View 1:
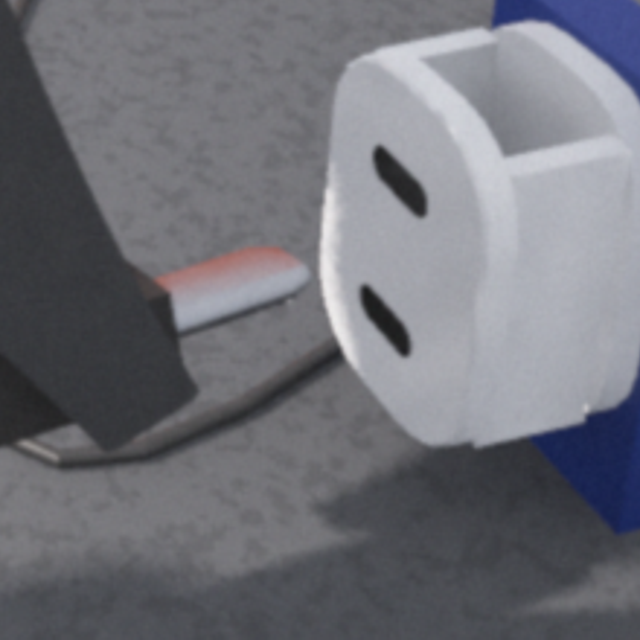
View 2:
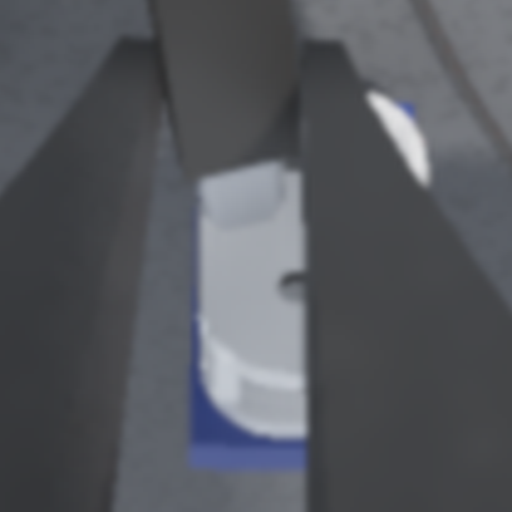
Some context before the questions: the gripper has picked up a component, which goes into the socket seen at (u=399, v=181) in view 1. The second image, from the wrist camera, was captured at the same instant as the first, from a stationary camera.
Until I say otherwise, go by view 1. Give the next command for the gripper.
Tilt the component's back end 5.5 degrees toward the top of the picture, pivoting on its tip. Roll it 14.7 degrees clockwise, as seen from its back end. Move the component 6.1 mm toward the top of the picture and 6.8 mm further from the camera. Then slide it straight in.
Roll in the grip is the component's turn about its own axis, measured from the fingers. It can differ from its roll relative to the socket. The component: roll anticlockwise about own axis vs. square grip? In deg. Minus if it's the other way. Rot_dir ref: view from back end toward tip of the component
+15.4
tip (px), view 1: (292, 266)
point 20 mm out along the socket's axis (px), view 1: (223, 219)
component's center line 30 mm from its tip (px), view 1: (20, 357)
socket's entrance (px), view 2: (320, 286)
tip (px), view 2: (246, 216)
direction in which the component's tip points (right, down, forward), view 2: [0.08, 0.68, 0.73]
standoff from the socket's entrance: 17.1 mm
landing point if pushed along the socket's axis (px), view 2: (246, 286)
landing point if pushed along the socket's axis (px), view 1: (448, 231)
